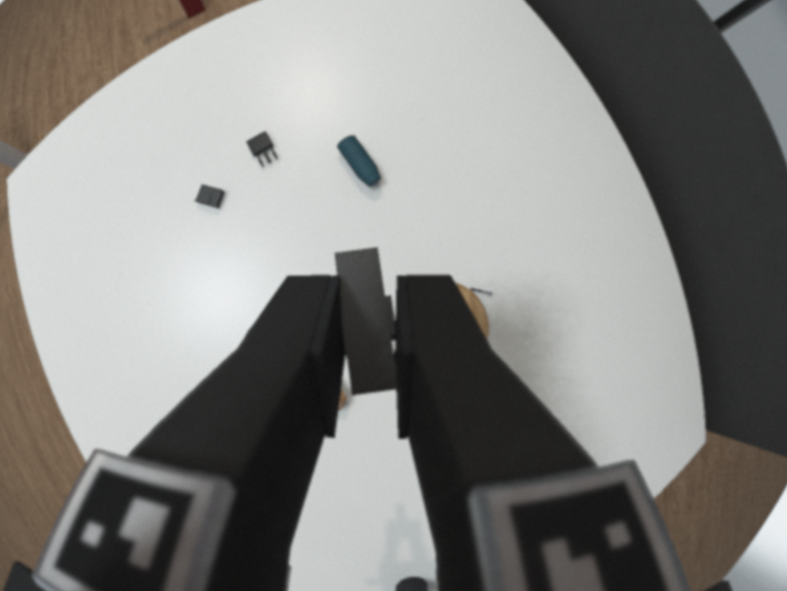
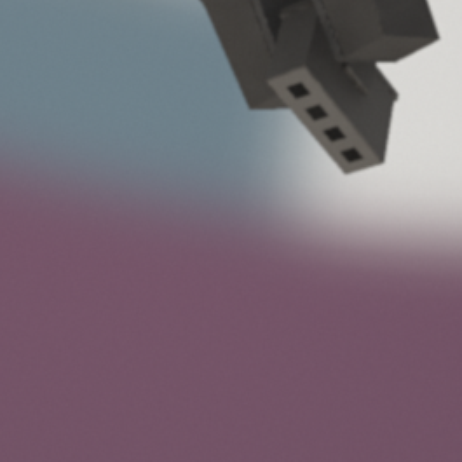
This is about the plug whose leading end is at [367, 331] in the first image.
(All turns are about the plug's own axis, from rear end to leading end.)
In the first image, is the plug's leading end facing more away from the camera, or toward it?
away

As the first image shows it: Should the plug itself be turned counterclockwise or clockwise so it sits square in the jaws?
clockwise
